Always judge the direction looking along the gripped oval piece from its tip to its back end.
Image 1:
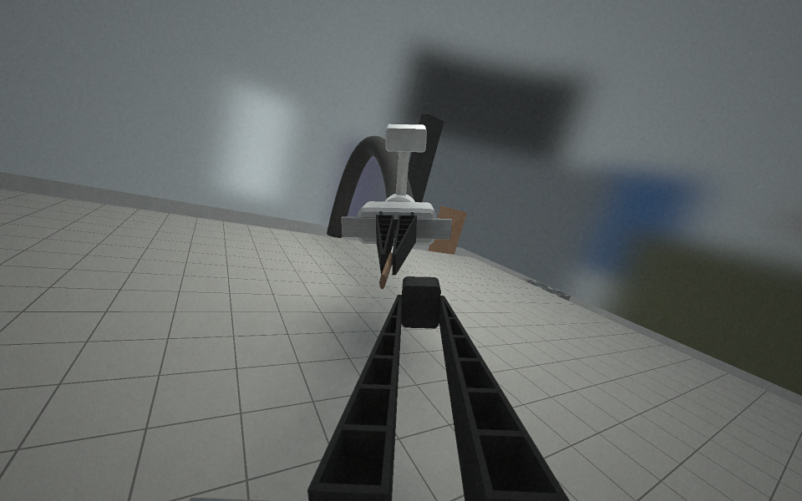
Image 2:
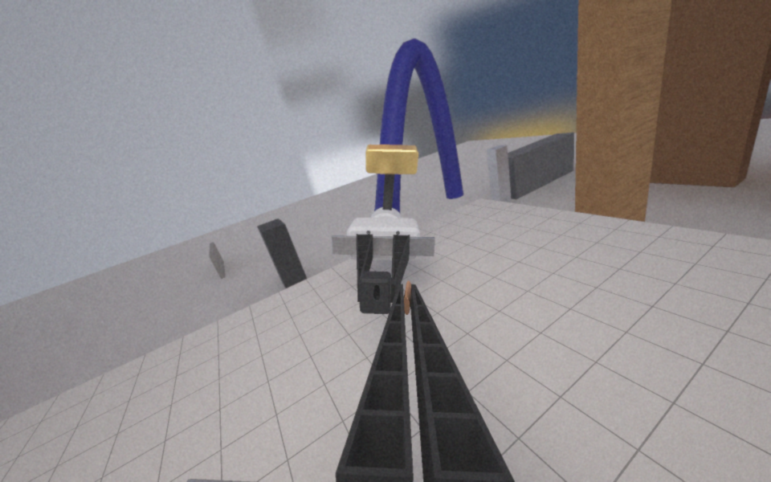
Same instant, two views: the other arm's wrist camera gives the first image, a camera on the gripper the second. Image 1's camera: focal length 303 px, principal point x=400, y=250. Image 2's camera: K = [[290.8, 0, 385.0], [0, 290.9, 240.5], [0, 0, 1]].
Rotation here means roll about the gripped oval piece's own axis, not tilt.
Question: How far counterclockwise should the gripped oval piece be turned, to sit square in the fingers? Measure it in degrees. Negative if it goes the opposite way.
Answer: 6
